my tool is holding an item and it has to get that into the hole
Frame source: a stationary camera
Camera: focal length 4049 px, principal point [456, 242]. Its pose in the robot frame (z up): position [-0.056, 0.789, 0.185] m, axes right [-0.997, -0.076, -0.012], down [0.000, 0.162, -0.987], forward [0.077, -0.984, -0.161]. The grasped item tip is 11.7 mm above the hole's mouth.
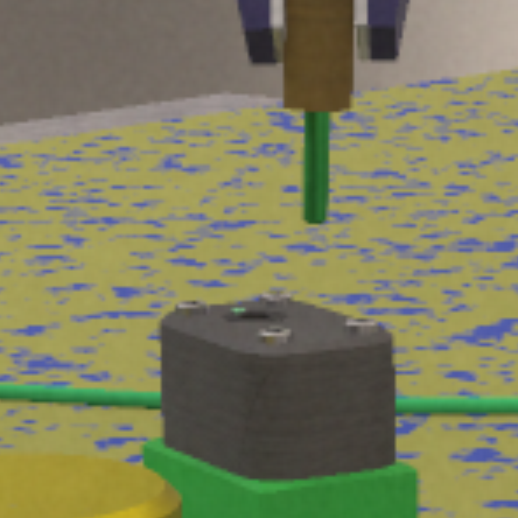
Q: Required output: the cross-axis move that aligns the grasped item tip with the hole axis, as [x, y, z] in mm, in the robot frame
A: [7.5, 17.0, 0.0]
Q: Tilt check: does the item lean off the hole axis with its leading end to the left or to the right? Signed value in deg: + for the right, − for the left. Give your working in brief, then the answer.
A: Leading end at [314, 222]
30 mm back along its center line: [319, 29]
If it were straight, that would be at [311, 29]
The difference has a component of 7.9 px to the right
At about 6.51 px/mm, that's 7.9 / 6.51 = 1.2 mm
Its tail end leans asin(1.2 / 30) = 2° that way, so its leading end points to the left
So: -2
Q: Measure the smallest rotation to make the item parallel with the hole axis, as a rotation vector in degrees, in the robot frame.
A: [0, 2, 0]
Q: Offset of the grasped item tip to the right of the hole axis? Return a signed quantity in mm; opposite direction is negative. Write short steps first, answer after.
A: Leading end at [314, 222], hole at [254, 316]
Gap along the axis ≈ 11.7 mm
Pushed straight in, it lands at [316, 297]
Its miss has a component of 61.8 px to the right
Scale that way ≈ 6.53 px/mm
Offset = 61.8 / 6.53 = 9.5 mm
So: 9.5
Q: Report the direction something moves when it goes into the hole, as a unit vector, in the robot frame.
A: [0.00, 0.00, -1.00]
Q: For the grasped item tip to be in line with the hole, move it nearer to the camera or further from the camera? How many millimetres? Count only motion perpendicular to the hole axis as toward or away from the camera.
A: Unclear from this view: somewhere between 26.0 mm nearer and 13.0 mm nearer. I'd look again from closer, or from another side.
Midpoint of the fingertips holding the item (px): [321, 45]
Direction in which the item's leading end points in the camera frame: [-0.03, 0.99, 0.16]
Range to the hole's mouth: 61.4 cm
